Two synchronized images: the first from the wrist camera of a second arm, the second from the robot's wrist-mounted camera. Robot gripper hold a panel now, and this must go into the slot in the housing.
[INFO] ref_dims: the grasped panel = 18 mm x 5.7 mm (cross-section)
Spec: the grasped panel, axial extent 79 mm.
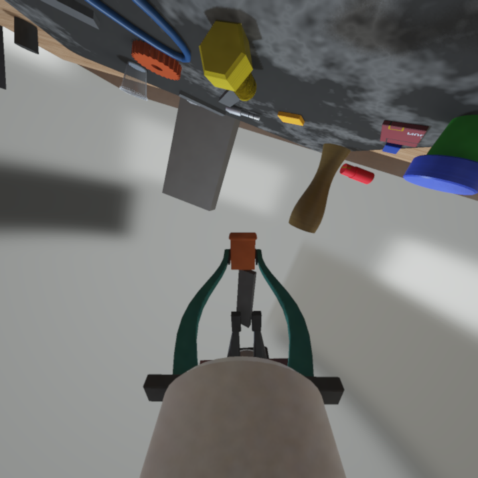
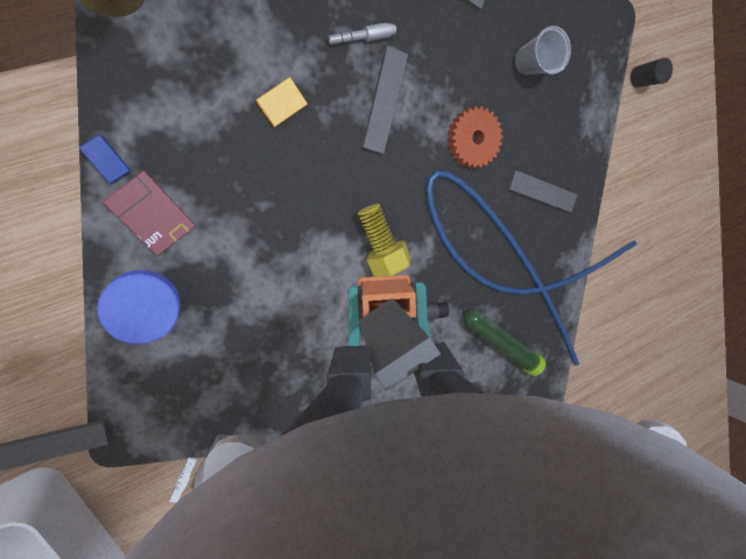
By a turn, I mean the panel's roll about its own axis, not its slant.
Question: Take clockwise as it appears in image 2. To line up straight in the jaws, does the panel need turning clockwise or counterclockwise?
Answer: Clockwise
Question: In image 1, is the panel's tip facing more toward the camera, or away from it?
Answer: Toward
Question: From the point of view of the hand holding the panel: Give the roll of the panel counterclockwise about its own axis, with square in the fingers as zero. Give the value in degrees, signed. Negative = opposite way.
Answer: 31
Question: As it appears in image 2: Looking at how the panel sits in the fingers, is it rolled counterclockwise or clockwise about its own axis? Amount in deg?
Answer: Counterclockwise, 31 degrees
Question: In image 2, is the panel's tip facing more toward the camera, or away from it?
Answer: Away
